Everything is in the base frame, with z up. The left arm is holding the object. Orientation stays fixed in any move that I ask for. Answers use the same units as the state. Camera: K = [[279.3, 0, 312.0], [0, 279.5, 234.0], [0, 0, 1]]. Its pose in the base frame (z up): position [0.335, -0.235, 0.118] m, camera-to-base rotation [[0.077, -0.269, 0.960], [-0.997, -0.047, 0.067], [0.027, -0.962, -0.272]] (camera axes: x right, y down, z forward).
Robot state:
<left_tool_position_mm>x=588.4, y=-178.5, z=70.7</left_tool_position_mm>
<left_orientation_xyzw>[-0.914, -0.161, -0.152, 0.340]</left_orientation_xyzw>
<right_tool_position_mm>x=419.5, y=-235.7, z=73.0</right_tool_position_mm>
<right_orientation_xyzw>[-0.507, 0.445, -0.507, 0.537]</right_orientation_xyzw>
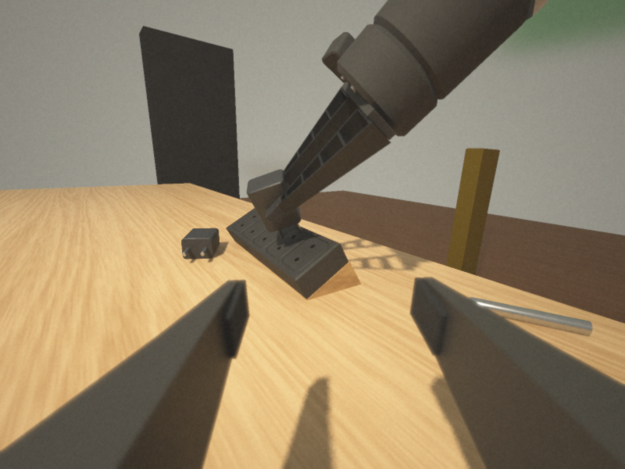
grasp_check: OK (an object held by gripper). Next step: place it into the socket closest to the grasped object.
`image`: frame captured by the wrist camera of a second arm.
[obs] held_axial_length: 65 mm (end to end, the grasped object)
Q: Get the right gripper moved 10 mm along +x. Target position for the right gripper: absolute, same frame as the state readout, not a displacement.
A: x=429.5, y=-235.7, z=73.0
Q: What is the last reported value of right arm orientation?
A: [-0.507, 0.445, -0.507, 0.537]
